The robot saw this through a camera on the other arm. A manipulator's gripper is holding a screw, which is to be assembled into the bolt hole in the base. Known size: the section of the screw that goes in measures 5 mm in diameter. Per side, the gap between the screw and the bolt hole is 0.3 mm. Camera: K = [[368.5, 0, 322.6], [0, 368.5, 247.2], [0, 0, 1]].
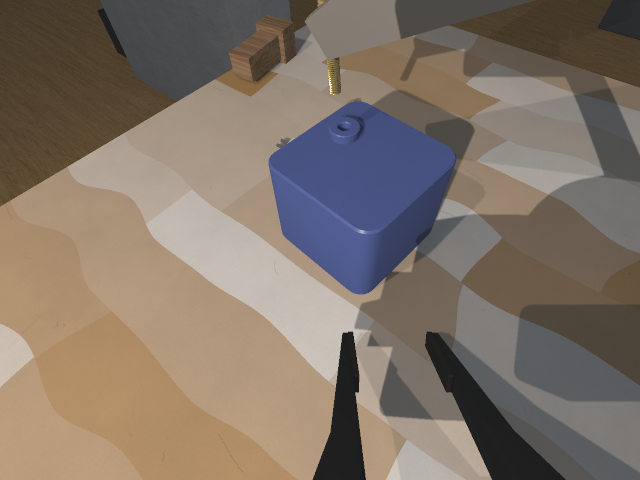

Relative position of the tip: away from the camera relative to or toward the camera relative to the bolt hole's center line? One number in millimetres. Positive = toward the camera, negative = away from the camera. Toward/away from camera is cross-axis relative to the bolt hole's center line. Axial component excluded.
0.6

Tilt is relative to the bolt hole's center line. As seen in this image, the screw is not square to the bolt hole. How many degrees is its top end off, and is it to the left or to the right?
3.5 degrees, to the left

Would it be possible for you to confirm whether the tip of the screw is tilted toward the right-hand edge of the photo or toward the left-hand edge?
It is tilted toward the right-hand edge.

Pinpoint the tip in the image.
[335, 92]

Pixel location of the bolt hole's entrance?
[344, 126]

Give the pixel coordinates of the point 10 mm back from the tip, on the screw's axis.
[333, 68]

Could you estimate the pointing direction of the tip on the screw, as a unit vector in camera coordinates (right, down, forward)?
[0.09, 0.58, 0.81]

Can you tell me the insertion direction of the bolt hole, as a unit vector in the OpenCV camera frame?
[0.03, 0.56, 0.83]

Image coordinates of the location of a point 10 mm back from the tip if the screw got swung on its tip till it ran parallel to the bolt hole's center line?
[335, 68]

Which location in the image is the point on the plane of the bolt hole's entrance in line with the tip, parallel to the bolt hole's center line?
[335, 127]
